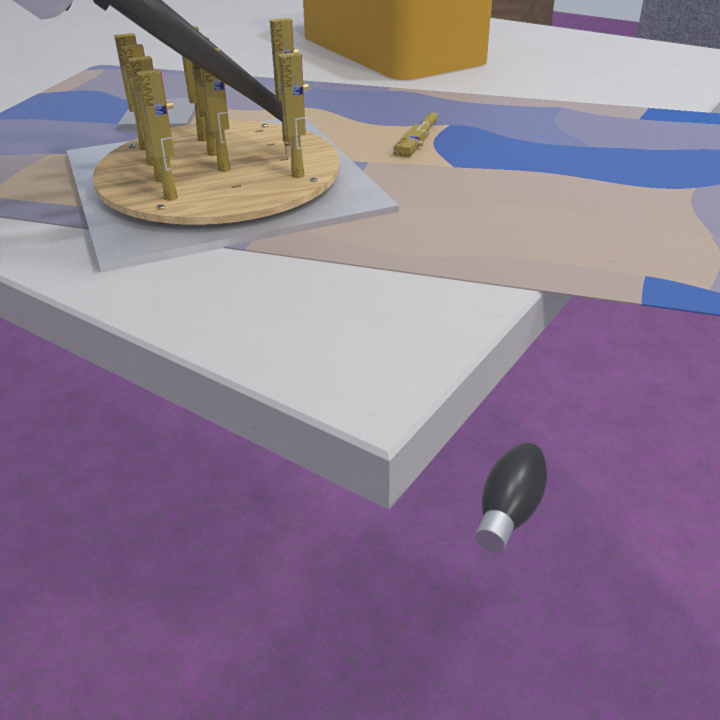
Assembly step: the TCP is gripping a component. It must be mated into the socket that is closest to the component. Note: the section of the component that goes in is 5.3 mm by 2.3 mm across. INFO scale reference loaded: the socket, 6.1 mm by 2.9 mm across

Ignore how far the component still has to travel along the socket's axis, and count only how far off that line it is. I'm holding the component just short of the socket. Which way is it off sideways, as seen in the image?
Right.

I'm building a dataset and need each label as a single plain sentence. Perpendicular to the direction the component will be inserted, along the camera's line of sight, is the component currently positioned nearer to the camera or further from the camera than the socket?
It is positioned further from the camera.

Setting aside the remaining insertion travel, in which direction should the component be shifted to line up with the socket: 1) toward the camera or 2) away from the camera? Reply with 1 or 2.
1

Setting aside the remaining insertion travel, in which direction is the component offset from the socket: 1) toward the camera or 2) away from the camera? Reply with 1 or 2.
2
